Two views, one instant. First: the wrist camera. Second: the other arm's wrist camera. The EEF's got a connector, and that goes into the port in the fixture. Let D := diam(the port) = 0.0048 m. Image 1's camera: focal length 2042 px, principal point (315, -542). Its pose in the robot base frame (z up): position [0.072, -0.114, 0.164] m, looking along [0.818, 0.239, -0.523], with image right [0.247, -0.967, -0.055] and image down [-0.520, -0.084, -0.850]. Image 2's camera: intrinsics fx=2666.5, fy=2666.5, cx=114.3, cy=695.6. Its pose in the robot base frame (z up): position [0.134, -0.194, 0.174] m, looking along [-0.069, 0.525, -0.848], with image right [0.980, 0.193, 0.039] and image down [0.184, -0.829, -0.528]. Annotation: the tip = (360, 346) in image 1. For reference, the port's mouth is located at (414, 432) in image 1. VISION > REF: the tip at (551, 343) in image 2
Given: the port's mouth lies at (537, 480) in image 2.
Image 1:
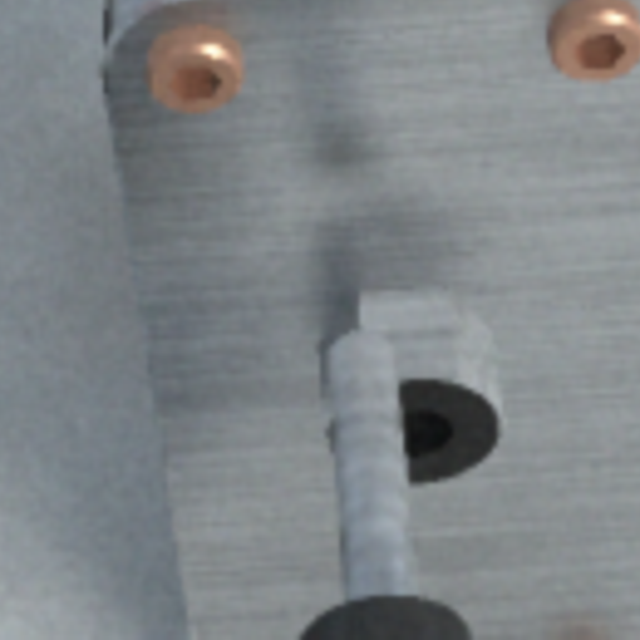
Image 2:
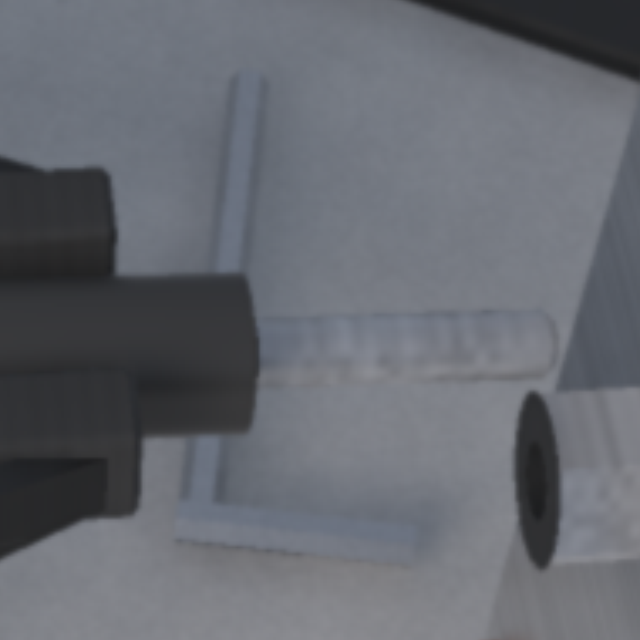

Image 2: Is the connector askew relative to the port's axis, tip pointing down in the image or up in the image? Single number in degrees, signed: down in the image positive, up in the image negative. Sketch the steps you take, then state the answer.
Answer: Tip at (551, 343)
30 mm back along its center line: (31, 360)
If it were straight, that would be at (30, 374)
The difference has a component of 12.7 px up in the image
At about 17.96 px/mm, that's 12.7 / 17.96 = 0.7 mm
Its rear end leans asin(0.7 / 30) = 1° that way, so its tip points down in the image
Final answer: 1

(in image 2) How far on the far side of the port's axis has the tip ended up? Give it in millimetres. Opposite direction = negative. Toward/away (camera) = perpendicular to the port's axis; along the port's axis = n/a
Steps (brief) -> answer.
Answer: Image 2: tip at (551, 343), port at (537, 480)
Image 1: tip at (360, 346), port at (414, 432)
Let g be the gap along the axis, d the offset away from image 2's camera, and s the offset downward in image 2
s ≈ -7.9 mm
In image 2 it looks -1.2 mm out along the axis: 0.97 g + 0.25 d + 0.01 s = -1.2
In image 1 it looks -2.7 mm across the axis (right is positive): -0.63 d + 0.78 s = -2.7
Solving: g = 0.3 mm, d = -5.5 mm
Final answer: -5.5

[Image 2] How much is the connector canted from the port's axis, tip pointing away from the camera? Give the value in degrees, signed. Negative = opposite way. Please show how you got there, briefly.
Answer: If it were straight, the connector would be seen about 75° from end-on
It's seen about 73° from end-on
Its rear end leans 75 - 73 = 2° closer to the camera, so its tip points farther from the camera
Final answer: 2
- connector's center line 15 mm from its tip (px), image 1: (380, 592)
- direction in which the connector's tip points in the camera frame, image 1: [-0.05, -0.48, 0.87]
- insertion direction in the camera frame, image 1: [-0.05, -0.52, 0.85]
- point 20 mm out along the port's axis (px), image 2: (205, 501)
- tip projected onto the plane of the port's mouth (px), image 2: (555, 343)
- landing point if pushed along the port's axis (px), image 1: (360, 343)

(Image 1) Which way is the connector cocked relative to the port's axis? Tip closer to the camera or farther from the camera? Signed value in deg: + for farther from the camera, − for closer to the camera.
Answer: 3

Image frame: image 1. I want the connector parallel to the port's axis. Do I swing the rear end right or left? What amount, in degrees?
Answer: 0°
